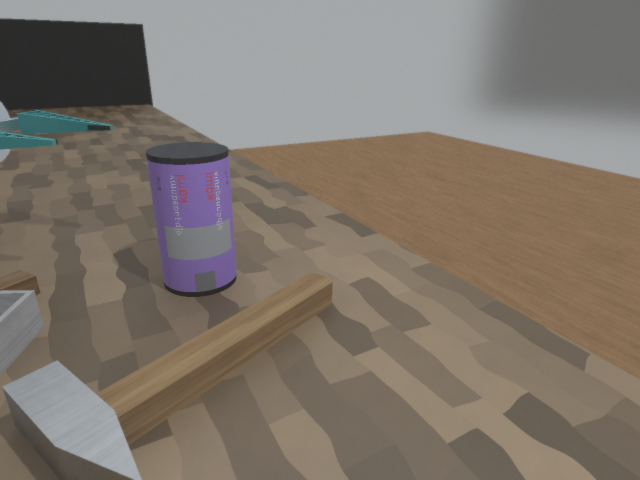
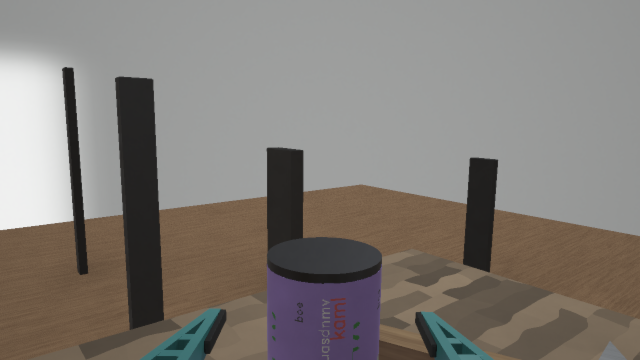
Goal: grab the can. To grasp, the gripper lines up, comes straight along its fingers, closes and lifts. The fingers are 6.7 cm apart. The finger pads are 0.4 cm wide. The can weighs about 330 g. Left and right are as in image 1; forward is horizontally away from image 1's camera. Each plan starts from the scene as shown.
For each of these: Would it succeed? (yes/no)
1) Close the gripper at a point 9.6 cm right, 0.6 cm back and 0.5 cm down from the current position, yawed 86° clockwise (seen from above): no
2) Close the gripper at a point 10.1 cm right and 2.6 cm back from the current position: no
